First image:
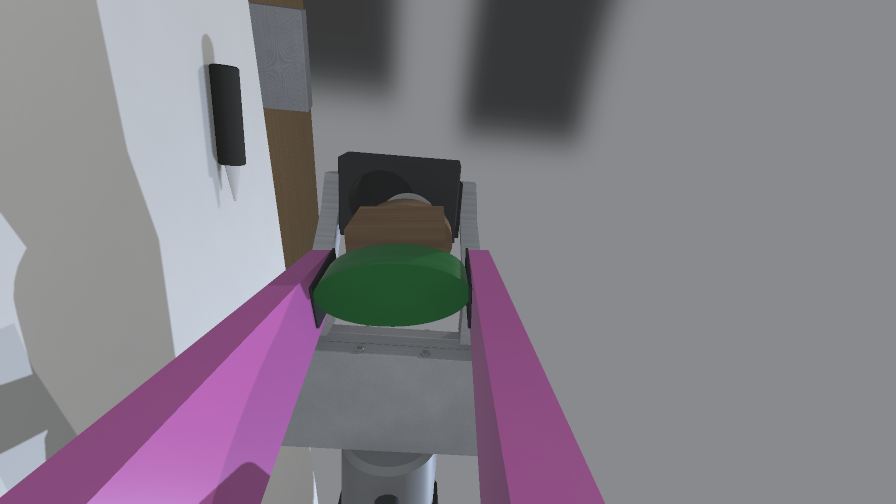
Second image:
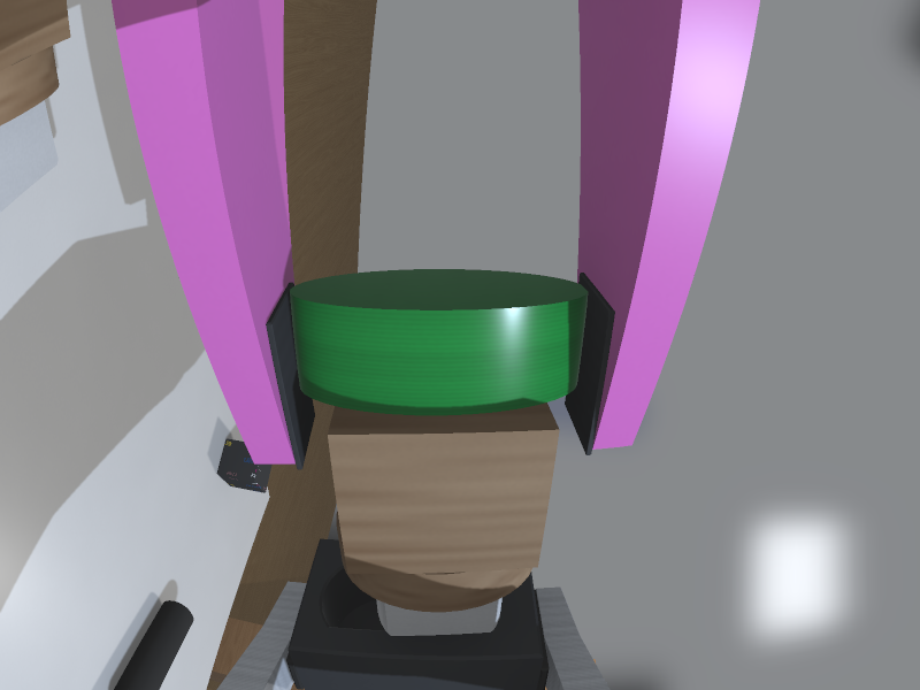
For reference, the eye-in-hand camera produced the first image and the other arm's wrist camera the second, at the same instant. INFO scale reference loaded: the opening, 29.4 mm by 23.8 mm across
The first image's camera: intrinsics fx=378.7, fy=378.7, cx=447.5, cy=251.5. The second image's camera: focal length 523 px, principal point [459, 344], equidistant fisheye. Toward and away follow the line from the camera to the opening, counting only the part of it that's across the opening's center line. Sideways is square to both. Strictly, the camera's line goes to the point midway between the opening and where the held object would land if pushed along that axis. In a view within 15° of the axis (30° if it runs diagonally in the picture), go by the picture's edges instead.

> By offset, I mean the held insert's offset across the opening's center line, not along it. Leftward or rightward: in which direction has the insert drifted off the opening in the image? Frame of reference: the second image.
Rightward

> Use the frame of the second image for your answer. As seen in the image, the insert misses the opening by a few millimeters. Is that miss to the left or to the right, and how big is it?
To the right, 11.5 mm

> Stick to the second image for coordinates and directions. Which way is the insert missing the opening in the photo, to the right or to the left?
It's missing it to the right.

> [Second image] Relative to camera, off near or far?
Near

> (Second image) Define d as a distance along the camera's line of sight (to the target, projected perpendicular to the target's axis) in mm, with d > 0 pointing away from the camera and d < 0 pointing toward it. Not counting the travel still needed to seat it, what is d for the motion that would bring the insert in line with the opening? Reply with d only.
7.5

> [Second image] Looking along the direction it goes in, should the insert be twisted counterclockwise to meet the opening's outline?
No.
